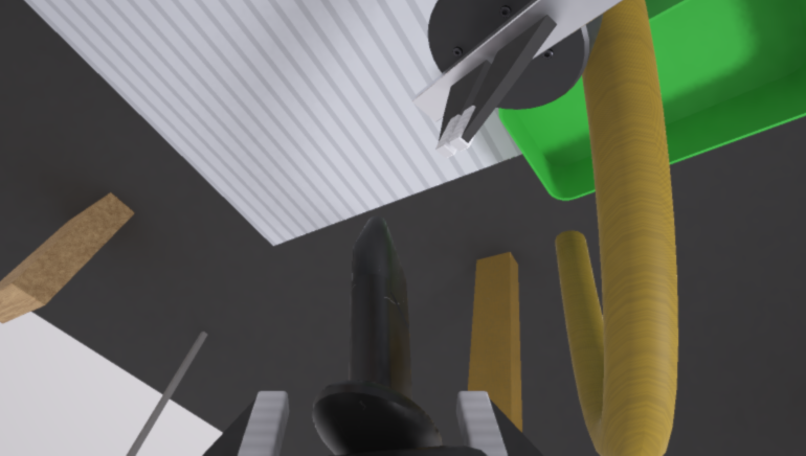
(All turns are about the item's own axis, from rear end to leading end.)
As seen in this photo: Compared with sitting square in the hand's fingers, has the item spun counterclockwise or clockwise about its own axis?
Counterclockwise
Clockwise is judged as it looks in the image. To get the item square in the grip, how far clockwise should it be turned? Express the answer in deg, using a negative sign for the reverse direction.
17
